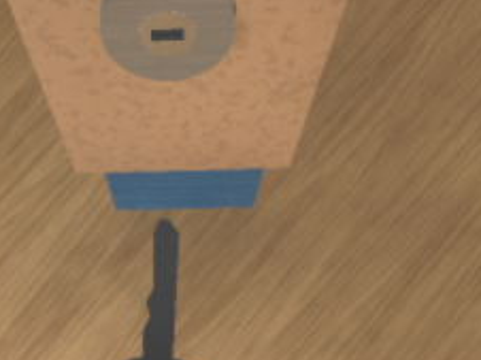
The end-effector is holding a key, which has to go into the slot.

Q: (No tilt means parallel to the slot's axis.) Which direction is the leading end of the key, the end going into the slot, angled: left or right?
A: right
